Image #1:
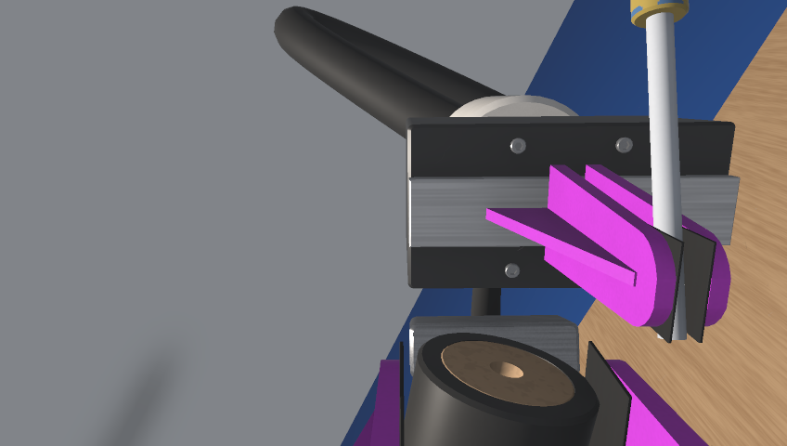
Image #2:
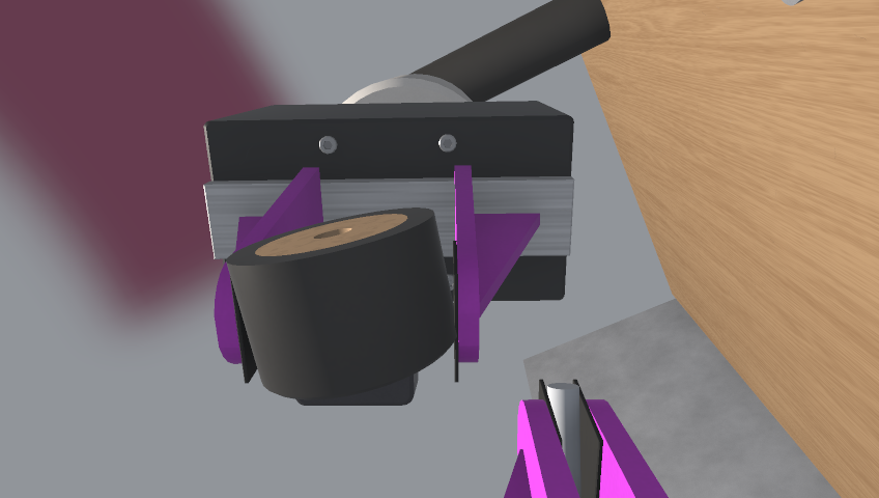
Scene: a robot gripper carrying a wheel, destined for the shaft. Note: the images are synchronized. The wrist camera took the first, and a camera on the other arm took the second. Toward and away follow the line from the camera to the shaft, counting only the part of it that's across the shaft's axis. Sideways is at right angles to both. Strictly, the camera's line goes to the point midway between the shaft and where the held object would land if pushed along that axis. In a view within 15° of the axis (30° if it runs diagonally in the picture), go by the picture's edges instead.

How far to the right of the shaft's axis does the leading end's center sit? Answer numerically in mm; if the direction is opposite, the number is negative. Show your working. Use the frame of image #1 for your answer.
Leading end at (506, 369), shaft at (672, 338)
Gap along the axis ≈ 5.2 mm
Pushed straight on, it lands at (505, 342)
Its miss has a component of 166.6 px left
Scale that way ≈ 5.38 px/mm
Offset = 166.6 / 5.38 = 31.0 mm
Answer: -31.0

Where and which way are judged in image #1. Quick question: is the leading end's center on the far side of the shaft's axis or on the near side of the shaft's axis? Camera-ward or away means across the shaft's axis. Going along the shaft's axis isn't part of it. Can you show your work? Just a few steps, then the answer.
Image #1: leading end at (506, 369), shaft at (672, 338)
Image #2: leading end at (362, 352), shaft at (563, 386)
Let g be the gap along the axis, d the offset away from image #1's camera, and s the offset to the right in image #1
s ≈ -31.0 mm
In image #1 it looks 7.9 mm out along the axis: 0.99 g - 0.14 d - 0.02 s = 7.9
In image #2 it looks -34.7 mm across the axis (right is positive): 0.51 d + 0.86 s = -34.7
Solving: g = 5.1 mm, d = -15.8 mm
Answer: Near side

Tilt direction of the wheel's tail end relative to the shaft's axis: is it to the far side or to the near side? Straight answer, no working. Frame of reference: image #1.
Far side

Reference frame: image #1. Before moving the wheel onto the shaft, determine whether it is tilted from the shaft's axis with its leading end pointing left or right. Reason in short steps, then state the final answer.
Leading end at (506, 369)
10 mm back along its center line: (495, 415)
If it were straight, that would be at (507, 421)
The difference has a component of 13.2 px left
At about 5.18 px/mm, that's 13.2 / 5.18 = 2.5 mm
Its tail end leans asin(2.5 / 10) = 14° that way, so its leading end points right
Answer: Right

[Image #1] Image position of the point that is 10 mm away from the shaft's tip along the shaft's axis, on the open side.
(674, 388)

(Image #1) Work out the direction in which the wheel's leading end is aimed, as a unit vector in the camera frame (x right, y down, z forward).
[0.18, -0.97, -0.18]

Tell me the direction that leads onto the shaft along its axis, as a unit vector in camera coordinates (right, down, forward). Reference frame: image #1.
[0.00, -1.00, 0.07]

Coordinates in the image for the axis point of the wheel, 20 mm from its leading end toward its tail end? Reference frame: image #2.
(335, 243)

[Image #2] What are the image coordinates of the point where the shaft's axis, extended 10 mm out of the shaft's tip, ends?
(562, 326)

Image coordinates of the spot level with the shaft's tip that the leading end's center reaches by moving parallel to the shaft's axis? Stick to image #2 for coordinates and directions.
(362, 381)
